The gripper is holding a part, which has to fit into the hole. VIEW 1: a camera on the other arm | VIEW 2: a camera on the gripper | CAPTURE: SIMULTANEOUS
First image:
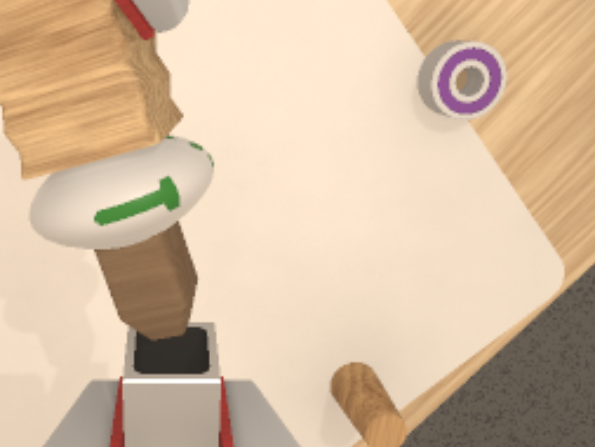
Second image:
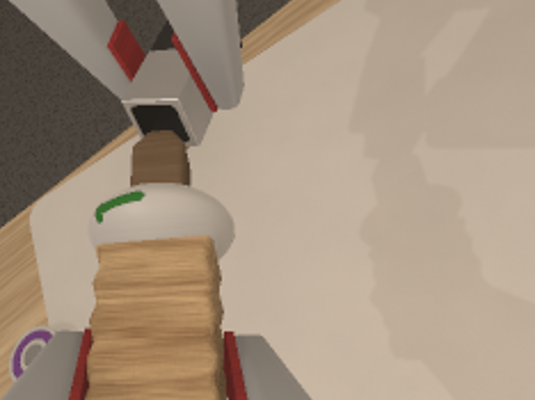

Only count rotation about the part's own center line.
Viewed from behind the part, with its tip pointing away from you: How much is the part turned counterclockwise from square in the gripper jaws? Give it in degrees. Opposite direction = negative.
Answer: 11
